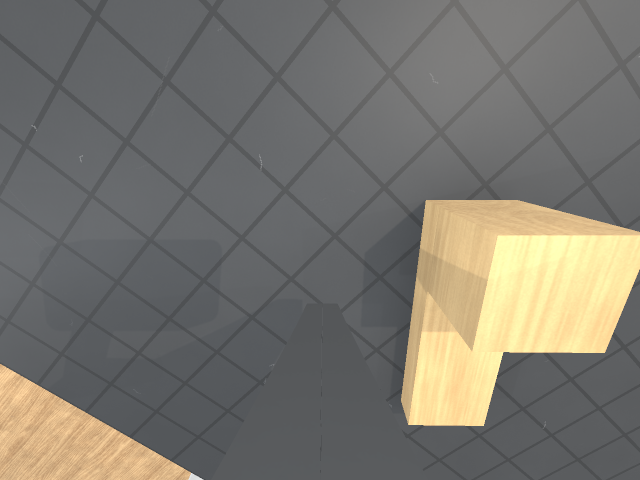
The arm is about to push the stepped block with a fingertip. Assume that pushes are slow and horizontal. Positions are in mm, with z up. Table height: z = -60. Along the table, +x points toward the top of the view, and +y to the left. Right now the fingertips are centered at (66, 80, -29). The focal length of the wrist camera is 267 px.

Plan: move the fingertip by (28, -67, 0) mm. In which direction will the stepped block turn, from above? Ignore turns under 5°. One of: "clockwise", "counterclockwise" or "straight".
clockwise

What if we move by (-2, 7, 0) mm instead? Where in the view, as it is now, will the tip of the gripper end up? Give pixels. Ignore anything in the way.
(307, 317)

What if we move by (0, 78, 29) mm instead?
(92, 361)

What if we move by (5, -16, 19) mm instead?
(366, 333)

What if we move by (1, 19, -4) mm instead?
(280, 306)

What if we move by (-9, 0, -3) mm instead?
(322, 326)
